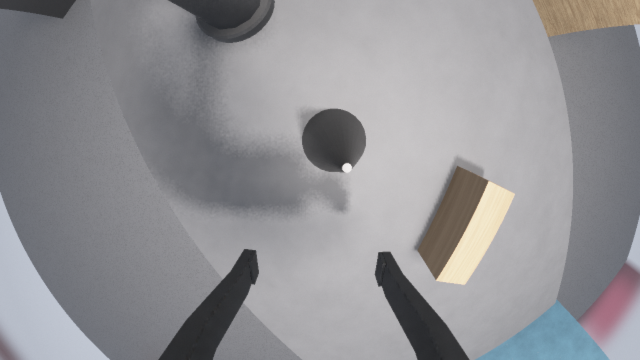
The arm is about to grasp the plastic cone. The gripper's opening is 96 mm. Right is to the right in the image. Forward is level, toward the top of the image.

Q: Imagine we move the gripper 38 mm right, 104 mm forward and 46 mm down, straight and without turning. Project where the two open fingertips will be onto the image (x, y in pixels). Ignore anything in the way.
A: (305, 124) and (414, 129)

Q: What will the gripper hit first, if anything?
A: Nothing

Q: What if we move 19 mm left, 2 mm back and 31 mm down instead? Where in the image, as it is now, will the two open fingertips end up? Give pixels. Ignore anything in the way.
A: (245, 243) and (348, 246)

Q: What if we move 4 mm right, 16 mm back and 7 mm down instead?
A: (266, 271) and (377, 272)

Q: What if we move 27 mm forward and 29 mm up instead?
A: (242, 254) and (389, 256)

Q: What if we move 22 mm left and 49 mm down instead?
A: (247, 231) and (343, 234)
